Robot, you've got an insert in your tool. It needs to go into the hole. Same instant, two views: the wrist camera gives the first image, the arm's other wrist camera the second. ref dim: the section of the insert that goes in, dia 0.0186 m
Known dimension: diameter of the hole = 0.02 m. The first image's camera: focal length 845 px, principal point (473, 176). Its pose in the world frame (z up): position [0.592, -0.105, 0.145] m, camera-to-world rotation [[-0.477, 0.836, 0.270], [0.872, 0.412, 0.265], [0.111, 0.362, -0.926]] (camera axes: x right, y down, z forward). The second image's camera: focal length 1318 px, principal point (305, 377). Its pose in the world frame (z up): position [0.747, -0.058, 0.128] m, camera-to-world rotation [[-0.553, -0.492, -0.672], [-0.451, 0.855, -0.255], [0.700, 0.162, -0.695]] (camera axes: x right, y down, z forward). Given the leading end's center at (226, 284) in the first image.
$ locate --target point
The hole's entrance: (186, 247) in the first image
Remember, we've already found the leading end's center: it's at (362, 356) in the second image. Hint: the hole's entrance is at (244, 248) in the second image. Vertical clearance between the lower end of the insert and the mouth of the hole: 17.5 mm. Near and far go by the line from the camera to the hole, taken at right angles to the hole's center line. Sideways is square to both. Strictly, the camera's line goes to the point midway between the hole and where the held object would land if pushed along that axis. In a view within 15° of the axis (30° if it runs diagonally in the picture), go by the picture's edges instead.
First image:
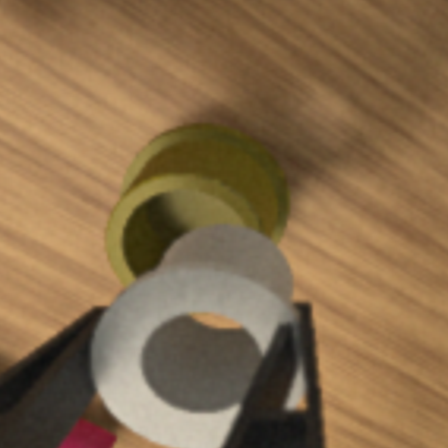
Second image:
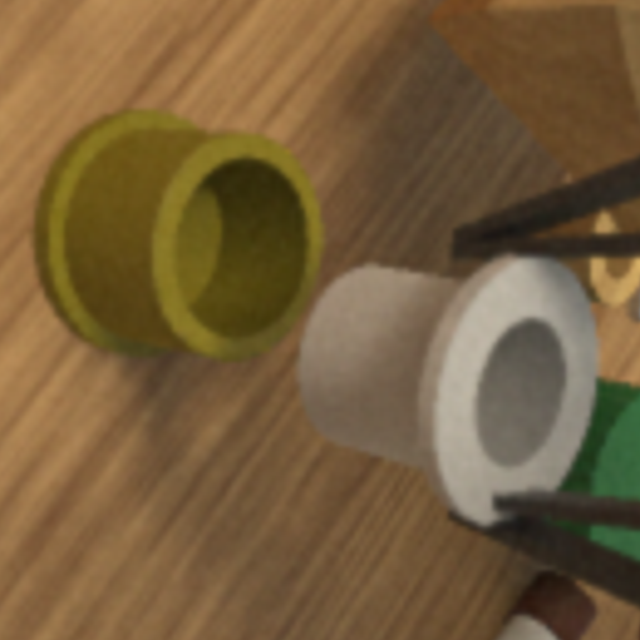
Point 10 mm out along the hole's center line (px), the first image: (173, 276)
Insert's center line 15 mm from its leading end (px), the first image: (209, 341)
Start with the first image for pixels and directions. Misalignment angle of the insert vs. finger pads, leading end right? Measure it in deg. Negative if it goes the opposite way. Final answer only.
-9
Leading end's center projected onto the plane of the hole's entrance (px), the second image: (248, 332)
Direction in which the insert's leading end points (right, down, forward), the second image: [-0.71, -0.18, 0.69]
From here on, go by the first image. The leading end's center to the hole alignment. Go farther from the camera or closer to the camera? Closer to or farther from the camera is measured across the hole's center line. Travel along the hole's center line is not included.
Farther
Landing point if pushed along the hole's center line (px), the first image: (243, 232)
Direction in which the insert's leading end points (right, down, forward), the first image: [-0.13, -0.35, 0.93]
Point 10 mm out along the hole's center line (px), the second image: (308, 258)
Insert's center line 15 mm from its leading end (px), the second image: (478, 383)
